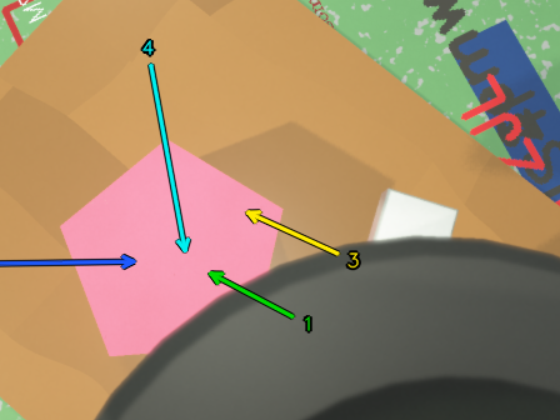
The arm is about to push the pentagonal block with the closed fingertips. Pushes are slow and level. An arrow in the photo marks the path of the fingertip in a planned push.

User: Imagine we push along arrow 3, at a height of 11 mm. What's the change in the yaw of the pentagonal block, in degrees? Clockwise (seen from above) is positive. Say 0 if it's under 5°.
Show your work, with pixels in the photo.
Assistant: The push goes from (337, 253) to (248, 212).
In the photo, it goes mostly left.
The center of mass is at (179, 257).
The push's line passes above the center of mass.
Pushing left, above the center of mass, turns it counterclockwise.
Answer: -14
